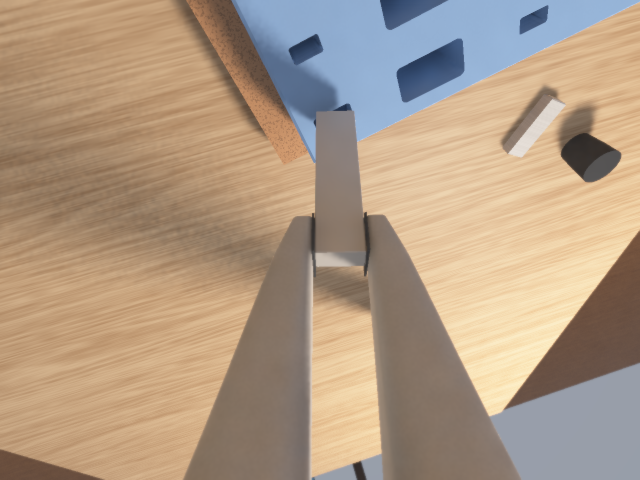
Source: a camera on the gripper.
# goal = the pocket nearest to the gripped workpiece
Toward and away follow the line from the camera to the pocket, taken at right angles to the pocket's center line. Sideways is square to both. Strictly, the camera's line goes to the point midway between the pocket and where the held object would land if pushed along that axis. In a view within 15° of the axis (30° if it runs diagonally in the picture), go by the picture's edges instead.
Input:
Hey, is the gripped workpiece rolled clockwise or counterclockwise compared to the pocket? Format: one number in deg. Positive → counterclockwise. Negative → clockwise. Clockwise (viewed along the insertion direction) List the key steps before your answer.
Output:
Across its tip, its midline runs from [316, 119] to [354, 118]
Matched to the pocket, that would run from [317, 124] to [353, 113]
So it's rolled about 19° clockwise
So: -19
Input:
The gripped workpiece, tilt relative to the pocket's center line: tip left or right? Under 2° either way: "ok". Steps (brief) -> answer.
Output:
Tip at [335, 119]
50 mm back along its center line: [338, 209]
If it were straight, that would be at [377, 193]
The difference has a component of 42.2 px left
At about 2.95 px/mm, that's 42.2 / 2.95 = 14.3 mm
Its tail end leans asin(14.3 / 50) = 17° that way, so its tip points right
So: Right
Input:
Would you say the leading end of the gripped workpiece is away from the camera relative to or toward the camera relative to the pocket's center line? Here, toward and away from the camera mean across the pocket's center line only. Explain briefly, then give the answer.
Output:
Tip at [335, 119], pocket at [334, 120]
Gap along the axis ≈ 4.7 mm
Pushed straight in, it lands at [332, 113]
Its miss has a component of 7.2 px toward the camera
Scale that way ≈ 1.98 px/mm
Offset = 7.2 / 1.98 = 3.6 mm
So: Toward
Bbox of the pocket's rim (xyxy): [312, 102, 355, 138]
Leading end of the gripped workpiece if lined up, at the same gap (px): [337, 126]
